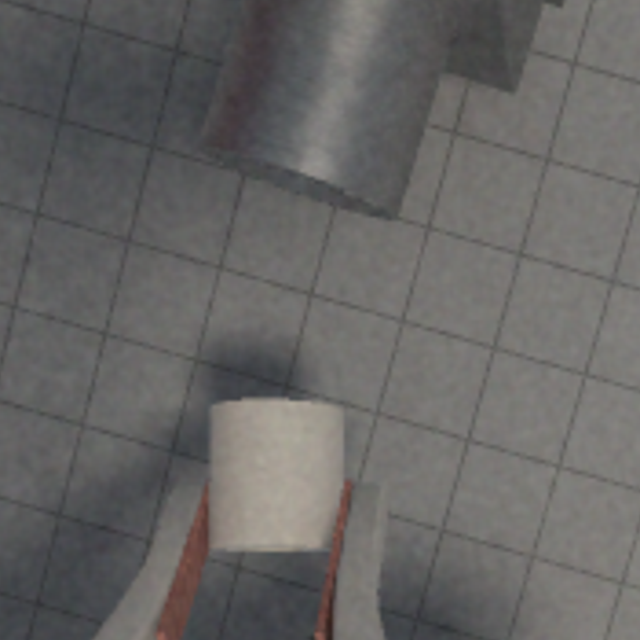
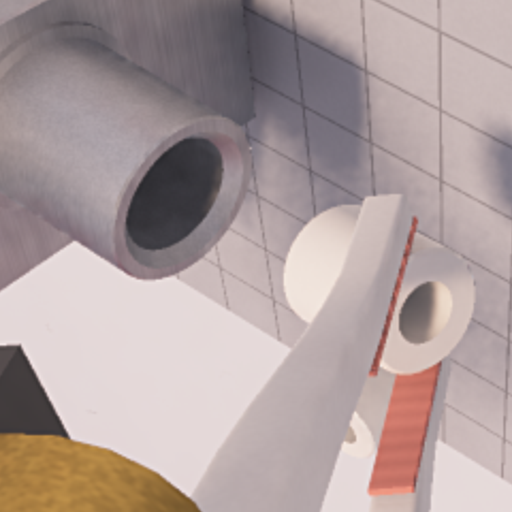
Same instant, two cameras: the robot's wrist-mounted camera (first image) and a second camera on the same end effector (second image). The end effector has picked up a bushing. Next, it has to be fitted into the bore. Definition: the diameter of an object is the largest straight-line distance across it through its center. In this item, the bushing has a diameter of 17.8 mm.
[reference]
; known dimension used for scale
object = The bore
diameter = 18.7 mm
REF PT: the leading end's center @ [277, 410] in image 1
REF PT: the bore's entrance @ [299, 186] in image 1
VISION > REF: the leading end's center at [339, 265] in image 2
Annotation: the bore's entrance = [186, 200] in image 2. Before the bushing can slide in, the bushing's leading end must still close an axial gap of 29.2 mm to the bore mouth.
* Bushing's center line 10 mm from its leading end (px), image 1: [276, 483]
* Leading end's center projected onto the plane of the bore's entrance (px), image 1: [341, 200]
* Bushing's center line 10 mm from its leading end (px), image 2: [383, 289]
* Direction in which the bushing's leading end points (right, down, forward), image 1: [0.00, -1.00, 0.07]
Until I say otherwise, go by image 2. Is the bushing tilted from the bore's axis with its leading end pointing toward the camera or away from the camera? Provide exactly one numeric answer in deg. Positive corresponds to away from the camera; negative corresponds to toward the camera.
20
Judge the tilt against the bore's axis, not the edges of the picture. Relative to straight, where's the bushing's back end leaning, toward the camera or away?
It's leaning toward the camera.
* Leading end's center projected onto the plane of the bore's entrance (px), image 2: [183, 170]
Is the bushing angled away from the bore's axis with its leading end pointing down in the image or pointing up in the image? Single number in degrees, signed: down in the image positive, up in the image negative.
2
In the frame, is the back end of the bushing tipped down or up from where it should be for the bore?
up
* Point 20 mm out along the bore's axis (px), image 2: [289, 264]
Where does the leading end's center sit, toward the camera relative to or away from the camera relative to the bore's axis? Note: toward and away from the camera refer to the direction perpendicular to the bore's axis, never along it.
Toward
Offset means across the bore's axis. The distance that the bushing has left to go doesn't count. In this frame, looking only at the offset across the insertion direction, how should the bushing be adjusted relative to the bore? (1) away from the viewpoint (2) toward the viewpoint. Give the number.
1
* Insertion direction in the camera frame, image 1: [0.31, -0.95, -0.10]
